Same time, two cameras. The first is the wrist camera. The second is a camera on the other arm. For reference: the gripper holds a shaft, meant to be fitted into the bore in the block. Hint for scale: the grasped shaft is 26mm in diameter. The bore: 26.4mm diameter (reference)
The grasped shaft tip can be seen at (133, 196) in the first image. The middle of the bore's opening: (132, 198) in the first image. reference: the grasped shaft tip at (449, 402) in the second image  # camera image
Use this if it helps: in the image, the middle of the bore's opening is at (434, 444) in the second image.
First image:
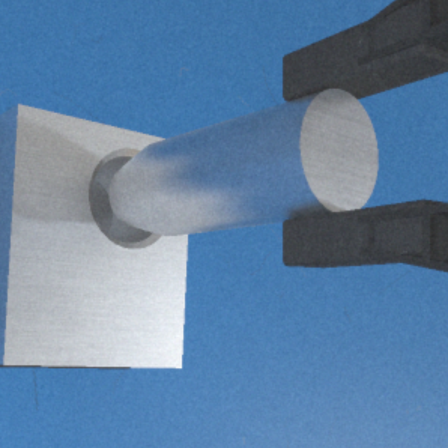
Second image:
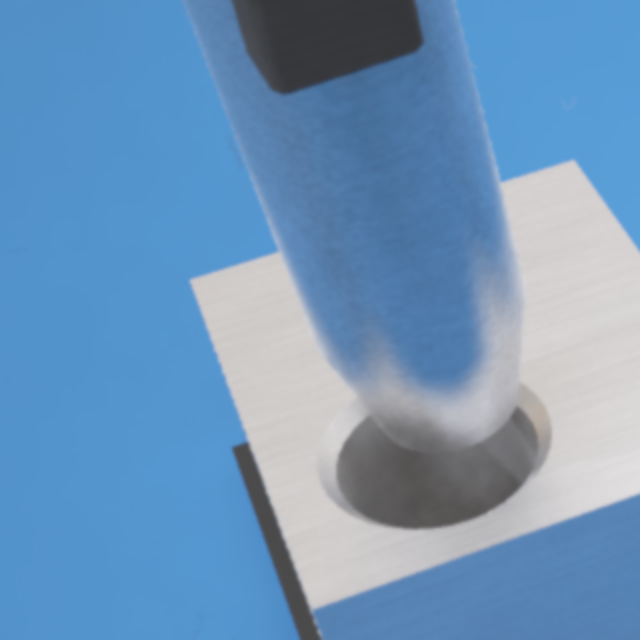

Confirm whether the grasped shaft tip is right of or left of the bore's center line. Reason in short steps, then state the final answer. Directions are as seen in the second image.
Tip at (449, 402), bore at (434, 444)
Gap along the axis ≈ 5.4 mm
Pushed straight in, it lands at (456, 434)
Its miss has a component of 23.9 px right
Scale that way ≈ 7.84 px/mm
Offset = 23.9 / 7.84 = 3.0 mm
So: right

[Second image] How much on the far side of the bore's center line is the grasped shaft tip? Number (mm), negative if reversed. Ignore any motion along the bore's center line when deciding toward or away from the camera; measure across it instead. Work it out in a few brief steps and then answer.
The second image: tip at (449, 402), bore at (434, 444)
The first image: tip at (133, 196), bore at (132, 198)
Let g be the gap along the axis, d the offset away from the second image's camera, and s the offset to the right in the second image
s ≈ 3.0 mm
In the second image it looks 4.6 mm out along the axis: 0.75 g + 0.66 d - 0.01 s = 4.6
In the first image it looks 0.5 mm out along the axis: 0.56 g - 0.39 d - 0.73 s = 0.5
Solving: g = 5.4 mm, d = 0.9 mm
So: 0.9

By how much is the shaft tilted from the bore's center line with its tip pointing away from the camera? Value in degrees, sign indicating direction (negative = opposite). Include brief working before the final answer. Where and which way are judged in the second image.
If it were straight, the shaft would be seen about 50° from end-on
It's seen about 49° from end-on
Its tail end leans 50 - 49 = 1° closer to the camera, so its tip points farther from the camera
So: 1

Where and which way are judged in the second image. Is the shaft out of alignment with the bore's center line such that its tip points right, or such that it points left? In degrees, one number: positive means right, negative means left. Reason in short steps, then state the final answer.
Tip at (449, 402)
30 mm back along its center line: (387, 207)
If it were straight, that would be at (402, 202)
The difference has a component of 15.9 px left
At about 8.94 px/mm, that's 15.9 / 8.94 = 1.8 mm
Its tail end leans asin(1.8 / 30) = 3° that way, so its tip points right
So: 3
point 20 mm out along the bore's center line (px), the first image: (171, 189)
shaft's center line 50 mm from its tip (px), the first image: (260, 169)
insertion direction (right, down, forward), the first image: [-0.54, 0.00, 0.84]
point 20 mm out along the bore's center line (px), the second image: (403, 321)
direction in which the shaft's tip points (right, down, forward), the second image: [0.15, 0.65, 0.75]
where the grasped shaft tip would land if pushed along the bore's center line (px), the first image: (123, 198)
